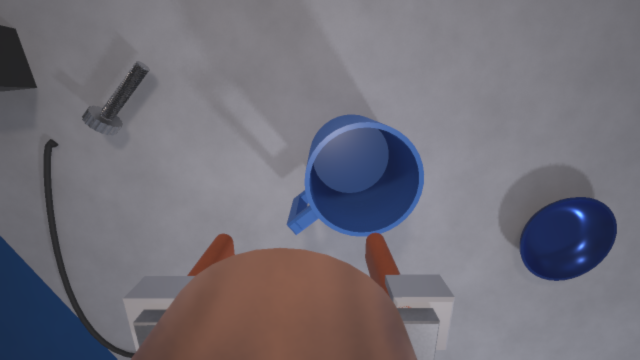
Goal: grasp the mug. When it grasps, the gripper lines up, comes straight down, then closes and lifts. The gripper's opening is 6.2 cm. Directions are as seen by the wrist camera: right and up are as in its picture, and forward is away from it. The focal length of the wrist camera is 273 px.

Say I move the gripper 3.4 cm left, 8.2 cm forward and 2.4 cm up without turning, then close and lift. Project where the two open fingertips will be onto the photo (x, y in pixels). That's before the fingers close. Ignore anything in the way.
(224, 191) and (303, 190)

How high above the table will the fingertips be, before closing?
7.6 cm

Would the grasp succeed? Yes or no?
No

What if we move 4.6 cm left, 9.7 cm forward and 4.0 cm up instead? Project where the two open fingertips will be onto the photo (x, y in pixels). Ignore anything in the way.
(215, 171) and (290, 171)

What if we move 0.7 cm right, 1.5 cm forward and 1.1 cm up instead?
(257, 221) and (374, 220)

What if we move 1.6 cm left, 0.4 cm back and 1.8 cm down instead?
(196, 290) and (331, 289)
